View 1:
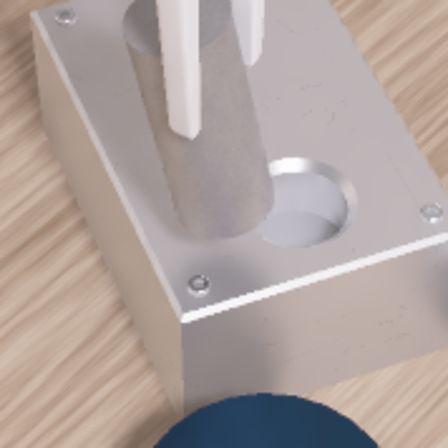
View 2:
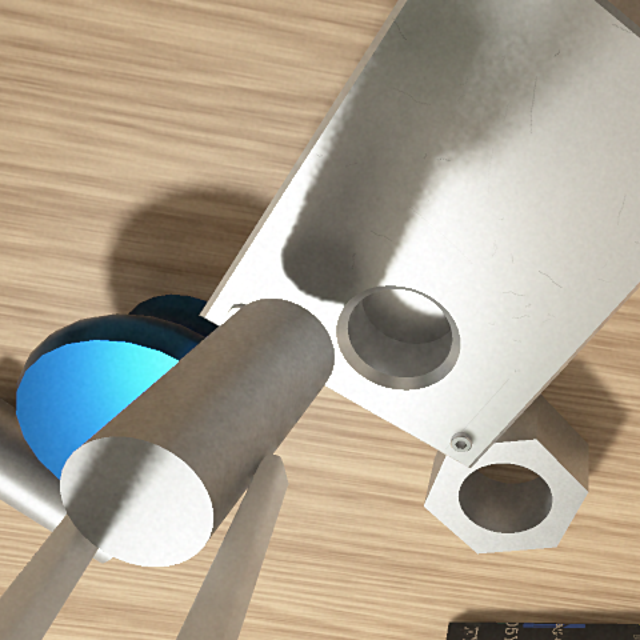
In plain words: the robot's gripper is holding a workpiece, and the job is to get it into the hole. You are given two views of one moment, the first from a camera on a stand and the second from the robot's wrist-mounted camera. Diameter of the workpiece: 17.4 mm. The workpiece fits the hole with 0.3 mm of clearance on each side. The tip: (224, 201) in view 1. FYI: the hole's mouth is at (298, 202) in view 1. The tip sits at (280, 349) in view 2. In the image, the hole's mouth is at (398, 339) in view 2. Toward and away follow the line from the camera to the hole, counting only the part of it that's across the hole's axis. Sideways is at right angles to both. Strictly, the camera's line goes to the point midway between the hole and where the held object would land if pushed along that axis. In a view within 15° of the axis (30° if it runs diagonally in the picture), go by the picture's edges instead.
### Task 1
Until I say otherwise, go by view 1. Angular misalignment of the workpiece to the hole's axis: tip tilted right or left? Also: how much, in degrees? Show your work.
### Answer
Tip at (224, 201)
20 mm back along its center line: (203, 120)
If it were straight, that would be at (223, 122)
The difference has a component of 20.4 px left
At about 6.06 px/mm, that's 20.4 / 6.06 = 3.4 mm
Its rear end leans asin(3.4 / 20) = 10° that way, so its tip points right
Answer: right, 10°
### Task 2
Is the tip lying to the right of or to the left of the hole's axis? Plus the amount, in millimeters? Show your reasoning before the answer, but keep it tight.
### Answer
Tip at (224, 201), hole at (298, 202)
Gap along the axis ≈ 12.5 mm
Pushed straight in, it lands at (225, 247)
Its miss has a component of 72.4 px left
Scale that way ≈ 5.6 px/mm
Offset = 72.4 / 5.6 = 12.9 mm
Answer: left, 12.9 mm
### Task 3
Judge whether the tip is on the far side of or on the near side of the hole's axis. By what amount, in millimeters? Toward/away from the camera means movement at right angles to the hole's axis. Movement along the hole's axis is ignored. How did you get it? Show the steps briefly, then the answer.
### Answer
View 1: tip at (224, 201), hole at (298, 202)
View 2: tip at (280, 349), hole at (398, 339)
Let g be the gap along the axis, d the offset away from view 1's camera, and s the offset to the right in view 1
s ≈ -12.9 mm
In view 1 it looks -0.2 mm out along the axis: 0.65 g + 0.76 d + 0.02 s = -0.2
In view 2 it looks 7.2 mm out along the axis: 0.56 g - 0.64 d + 0.52 s = 7.2
Solving: g = 12.6 mm, d = -10.7 mm
Answer: near side, 10.7 mm
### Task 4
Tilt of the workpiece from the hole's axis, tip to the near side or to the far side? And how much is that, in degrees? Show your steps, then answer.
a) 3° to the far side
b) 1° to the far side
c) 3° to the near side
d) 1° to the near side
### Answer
Tip at (224, 201)
20 mm back along its center line: (203, 120)
If it were straight, that would be at (223, 122)
The difference has a component of 2.4 px to the far side
At about 4.43 px/mm, that's 2.4 / 4.43 = 0.5 mm
Its rear end leans asin(0.5 / 20) = 1° that way, so its tip points to the near side
Answer: d
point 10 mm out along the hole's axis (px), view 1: (299, 165)
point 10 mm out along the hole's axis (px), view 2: (387, 372)
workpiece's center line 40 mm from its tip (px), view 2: (151, 488)
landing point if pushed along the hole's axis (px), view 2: (301, 309)
